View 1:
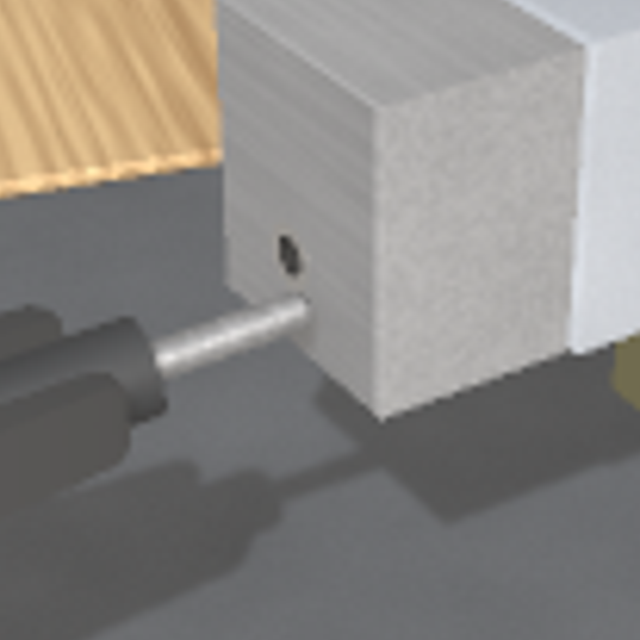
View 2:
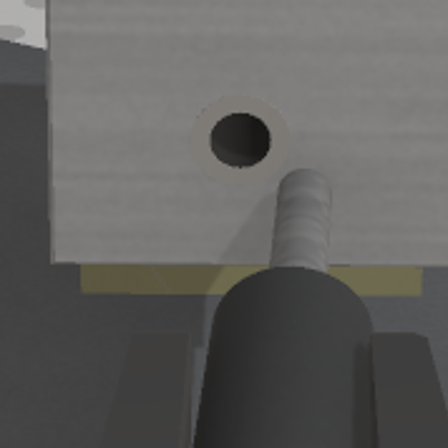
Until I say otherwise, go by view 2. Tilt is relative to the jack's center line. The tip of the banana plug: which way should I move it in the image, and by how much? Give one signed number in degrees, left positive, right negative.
4.1°
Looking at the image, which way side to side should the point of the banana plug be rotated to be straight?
Left
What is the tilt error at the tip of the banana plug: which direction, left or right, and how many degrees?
Right, 4.1°
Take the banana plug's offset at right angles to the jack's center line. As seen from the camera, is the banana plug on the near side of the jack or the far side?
far
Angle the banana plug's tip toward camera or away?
away
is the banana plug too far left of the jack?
no
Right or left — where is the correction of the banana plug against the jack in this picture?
Left
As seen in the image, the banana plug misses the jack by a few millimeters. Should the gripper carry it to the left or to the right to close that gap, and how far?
To the left, 4.7 mm
